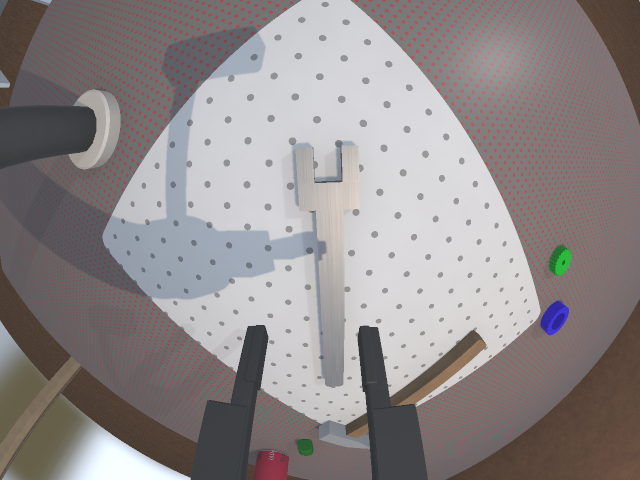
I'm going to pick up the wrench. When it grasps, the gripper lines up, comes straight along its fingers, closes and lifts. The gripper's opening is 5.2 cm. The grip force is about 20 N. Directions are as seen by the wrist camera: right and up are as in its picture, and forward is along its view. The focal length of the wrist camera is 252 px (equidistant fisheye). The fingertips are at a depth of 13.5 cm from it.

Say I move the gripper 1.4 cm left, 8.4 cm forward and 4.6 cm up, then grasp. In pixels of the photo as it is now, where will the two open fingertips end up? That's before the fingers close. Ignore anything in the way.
(269, 247) and (328, 247)

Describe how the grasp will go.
A finger hits the wrench on the way in.
